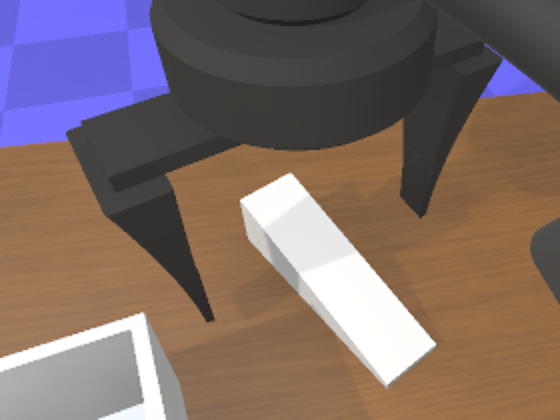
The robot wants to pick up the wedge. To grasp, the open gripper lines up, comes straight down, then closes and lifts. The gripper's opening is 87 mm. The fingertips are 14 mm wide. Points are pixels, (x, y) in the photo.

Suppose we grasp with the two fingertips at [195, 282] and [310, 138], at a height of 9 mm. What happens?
It slips out as the fingers close.
